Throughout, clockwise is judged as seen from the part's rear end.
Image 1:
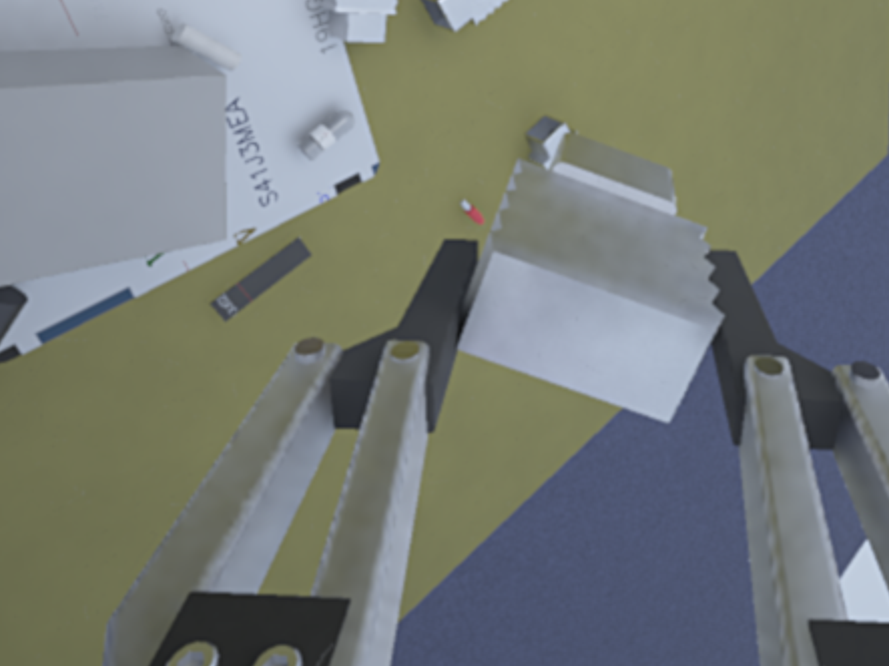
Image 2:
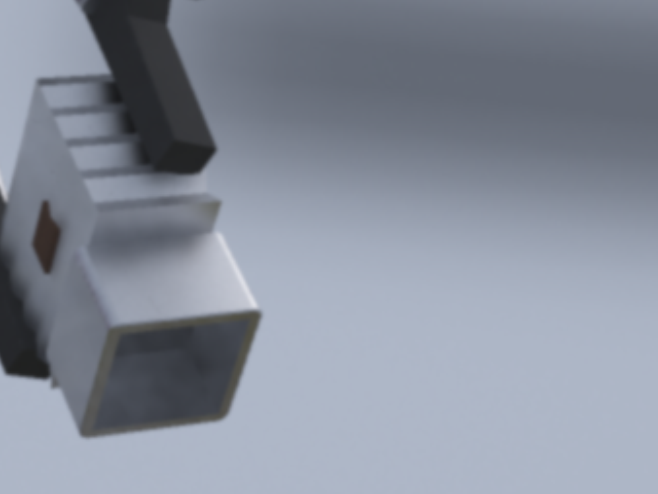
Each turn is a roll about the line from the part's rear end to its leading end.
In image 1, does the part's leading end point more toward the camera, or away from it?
Away

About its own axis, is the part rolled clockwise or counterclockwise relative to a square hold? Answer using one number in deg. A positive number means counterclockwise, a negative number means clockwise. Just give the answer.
-18.2

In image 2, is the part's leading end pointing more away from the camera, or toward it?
Toward
